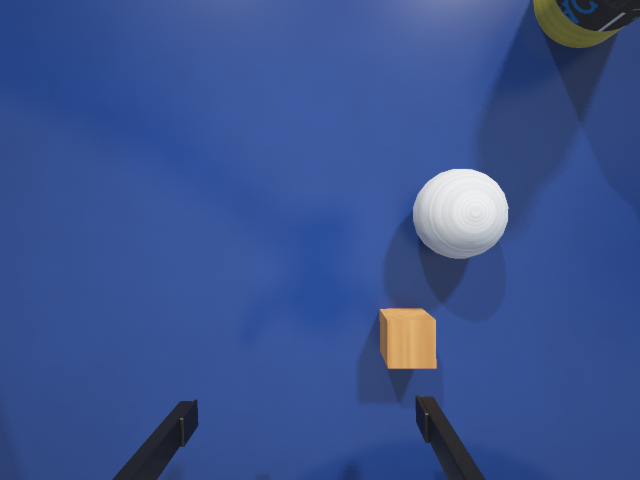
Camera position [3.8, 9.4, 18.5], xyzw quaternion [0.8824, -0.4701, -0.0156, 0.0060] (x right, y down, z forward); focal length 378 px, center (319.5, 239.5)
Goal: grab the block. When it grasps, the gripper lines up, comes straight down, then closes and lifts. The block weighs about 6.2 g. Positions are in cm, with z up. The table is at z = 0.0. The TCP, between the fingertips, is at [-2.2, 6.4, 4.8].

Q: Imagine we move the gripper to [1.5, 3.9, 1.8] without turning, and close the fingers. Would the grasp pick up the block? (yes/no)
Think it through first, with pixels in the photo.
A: Open fingertips: [313, 345] and [494, 341]
Their height above the table: 1.8 cm
Way in: clear.
The fingers overlap it by 0.6 cm from their tips.
Width at the pads: 2.0 cm
Once gripped, the pads press on it head-on.
Weight: about 6.2 g
Center of mass: [406, 336], 0.1 cm horizontally from the middle of where it's gripped
The pads can hold that.
Answer: yes
